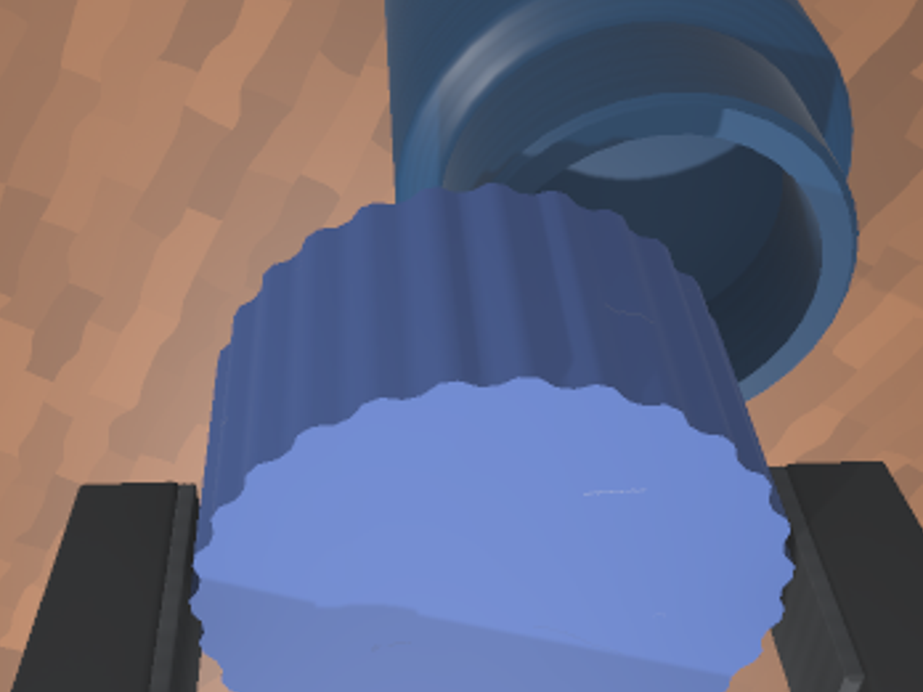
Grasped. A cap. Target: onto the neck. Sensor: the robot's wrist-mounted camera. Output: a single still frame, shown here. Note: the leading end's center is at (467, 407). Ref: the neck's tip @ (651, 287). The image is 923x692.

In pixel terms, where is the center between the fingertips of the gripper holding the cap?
(479, 518)
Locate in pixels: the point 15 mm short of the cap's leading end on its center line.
(478, 511)
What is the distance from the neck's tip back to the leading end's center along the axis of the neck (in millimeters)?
17
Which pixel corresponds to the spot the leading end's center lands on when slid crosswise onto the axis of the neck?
(681, 383)
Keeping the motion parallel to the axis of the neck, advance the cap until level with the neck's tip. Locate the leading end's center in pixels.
(456, 311)
